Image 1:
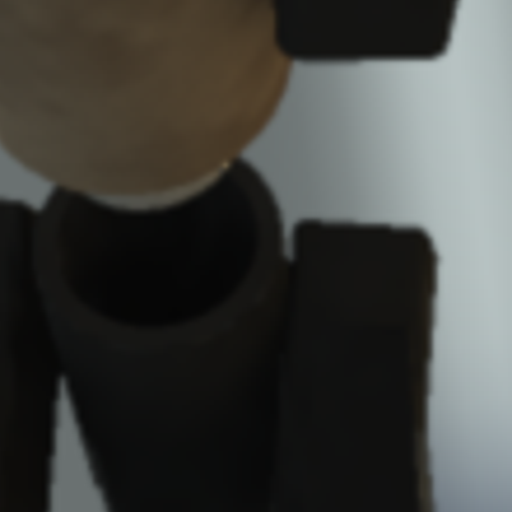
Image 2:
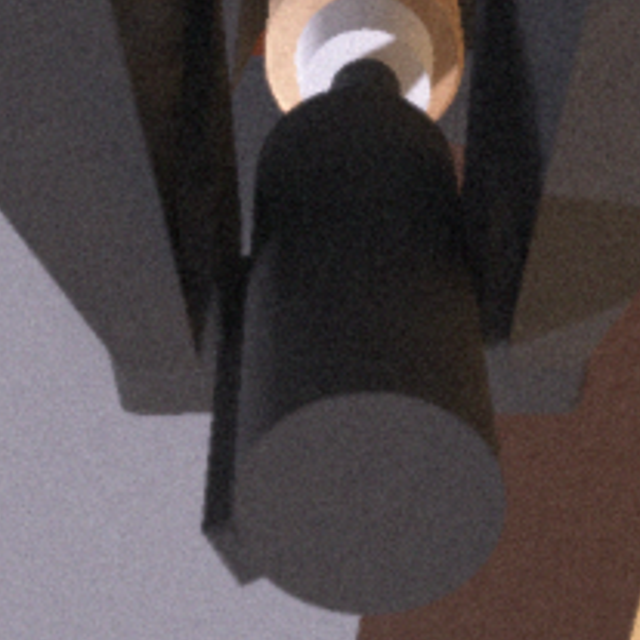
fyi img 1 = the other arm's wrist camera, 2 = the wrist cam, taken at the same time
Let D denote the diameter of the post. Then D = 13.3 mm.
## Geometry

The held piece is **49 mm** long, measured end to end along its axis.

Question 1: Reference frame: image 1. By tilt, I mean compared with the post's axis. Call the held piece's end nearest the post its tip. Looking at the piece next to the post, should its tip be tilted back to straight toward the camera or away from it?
Its tip should be tilted back toward the camera.

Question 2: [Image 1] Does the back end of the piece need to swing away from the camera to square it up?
Yes

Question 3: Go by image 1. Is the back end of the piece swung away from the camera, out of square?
No

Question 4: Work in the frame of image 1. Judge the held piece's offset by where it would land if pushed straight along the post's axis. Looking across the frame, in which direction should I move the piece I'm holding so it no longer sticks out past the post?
To the right.

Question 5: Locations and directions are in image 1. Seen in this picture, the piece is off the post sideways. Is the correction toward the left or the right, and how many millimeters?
Toward the right, 1 mm

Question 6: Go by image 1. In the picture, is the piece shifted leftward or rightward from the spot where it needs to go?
It's shifted leftward.

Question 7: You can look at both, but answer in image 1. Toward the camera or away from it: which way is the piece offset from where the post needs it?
Away

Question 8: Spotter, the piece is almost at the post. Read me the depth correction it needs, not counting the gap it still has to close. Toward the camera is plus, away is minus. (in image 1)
+1 mm

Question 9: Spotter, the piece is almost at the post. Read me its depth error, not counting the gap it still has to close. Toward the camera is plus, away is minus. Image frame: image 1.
-1 mm
